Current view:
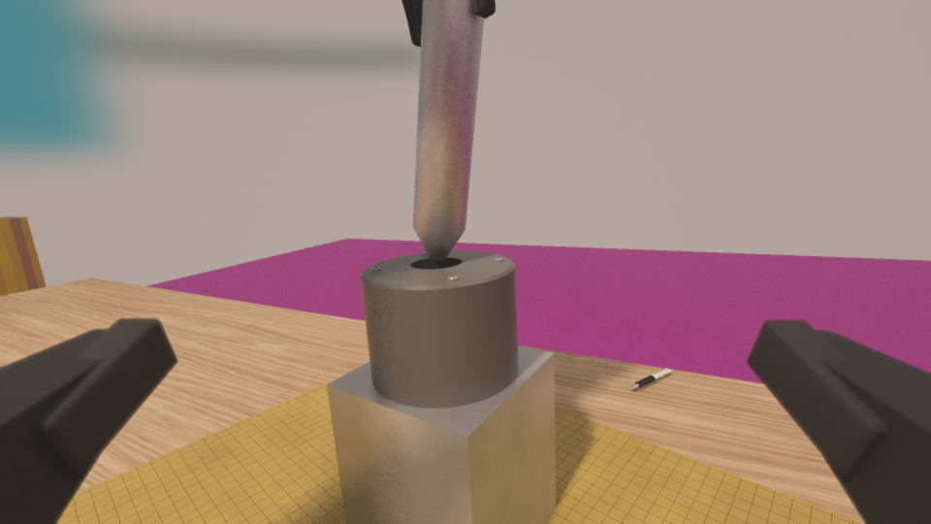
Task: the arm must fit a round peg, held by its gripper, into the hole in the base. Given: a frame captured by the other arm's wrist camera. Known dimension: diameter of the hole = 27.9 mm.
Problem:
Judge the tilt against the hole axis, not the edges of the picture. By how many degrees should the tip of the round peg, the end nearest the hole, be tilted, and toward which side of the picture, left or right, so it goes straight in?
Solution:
7° to the right

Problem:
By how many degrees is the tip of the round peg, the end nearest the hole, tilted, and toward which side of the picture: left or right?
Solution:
7° to the left

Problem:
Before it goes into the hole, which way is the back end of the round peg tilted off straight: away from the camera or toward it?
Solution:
The back end is tilted 9° toward the camera.
